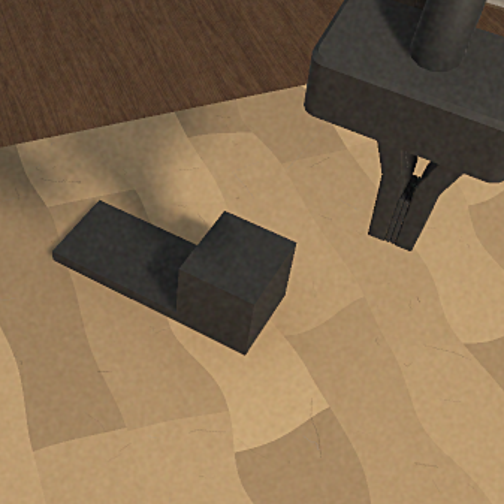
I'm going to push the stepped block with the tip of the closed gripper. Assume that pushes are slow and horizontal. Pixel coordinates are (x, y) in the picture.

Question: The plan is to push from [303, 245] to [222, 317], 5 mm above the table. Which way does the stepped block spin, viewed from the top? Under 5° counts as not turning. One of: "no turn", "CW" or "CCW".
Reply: CW
